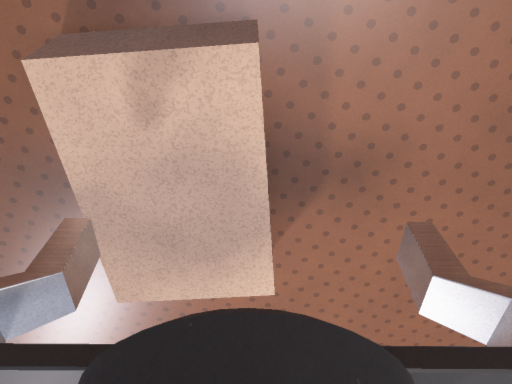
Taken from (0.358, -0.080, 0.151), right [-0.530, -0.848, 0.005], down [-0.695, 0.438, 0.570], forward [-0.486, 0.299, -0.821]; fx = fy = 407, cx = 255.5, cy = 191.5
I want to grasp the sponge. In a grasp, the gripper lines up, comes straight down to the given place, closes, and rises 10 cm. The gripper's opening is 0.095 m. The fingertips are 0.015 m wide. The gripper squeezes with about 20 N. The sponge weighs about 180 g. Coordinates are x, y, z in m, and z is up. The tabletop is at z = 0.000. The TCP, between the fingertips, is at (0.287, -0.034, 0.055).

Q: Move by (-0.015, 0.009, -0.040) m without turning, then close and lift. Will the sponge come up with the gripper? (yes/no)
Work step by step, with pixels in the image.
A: Open fingertips: (137, 205) and (365, 207)
Their height above the table: 0.015 m
Way in: a finger hits the sponge at (130, 243).
Answer: no

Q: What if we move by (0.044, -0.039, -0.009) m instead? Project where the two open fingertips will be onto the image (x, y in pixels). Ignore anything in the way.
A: (94, 35) and (474, 41)

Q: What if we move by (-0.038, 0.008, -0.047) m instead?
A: (176, 229) and (383, 231)

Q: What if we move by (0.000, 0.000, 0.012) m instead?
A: (82, 265) and (413, 268)

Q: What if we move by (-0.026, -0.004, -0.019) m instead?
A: (168, 244) and (420, 247)

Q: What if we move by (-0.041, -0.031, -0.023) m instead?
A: (250, 232) and (496, 235)

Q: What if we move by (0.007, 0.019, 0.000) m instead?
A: (37, 247) and (337, 250)

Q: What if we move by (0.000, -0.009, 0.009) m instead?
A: (108, 245) and (439, 249)
